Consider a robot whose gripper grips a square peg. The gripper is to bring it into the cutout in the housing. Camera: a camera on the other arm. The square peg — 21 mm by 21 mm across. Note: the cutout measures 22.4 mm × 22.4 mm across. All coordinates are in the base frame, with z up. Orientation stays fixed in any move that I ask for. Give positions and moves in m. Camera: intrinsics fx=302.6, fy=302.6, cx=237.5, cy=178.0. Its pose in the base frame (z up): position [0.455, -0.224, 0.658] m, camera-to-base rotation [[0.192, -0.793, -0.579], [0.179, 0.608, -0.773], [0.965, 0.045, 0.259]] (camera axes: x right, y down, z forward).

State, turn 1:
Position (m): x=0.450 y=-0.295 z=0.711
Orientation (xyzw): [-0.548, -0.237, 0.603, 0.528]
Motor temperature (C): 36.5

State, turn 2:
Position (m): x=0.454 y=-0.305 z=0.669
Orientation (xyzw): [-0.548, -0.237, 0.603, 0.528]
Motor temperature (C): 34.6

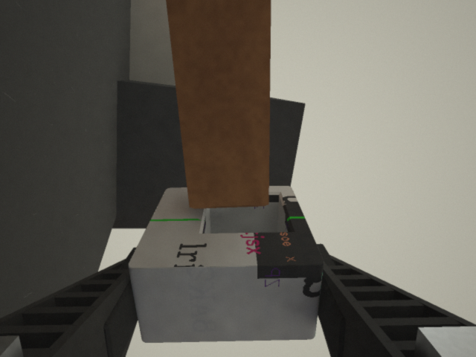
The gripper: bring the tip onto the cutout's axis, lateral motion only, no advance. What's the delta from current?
x=0.002 y=0.006 z=0.003
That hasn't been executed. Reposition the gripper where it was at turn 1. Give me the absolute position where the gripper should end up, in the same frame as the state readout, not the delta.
x=0.450 y=-0.295 z=0.711
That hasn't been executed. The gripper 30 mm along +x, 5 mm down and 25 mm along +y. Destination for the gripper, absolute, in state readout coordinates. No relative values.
x=0.484 y=-0.280 z=0.664
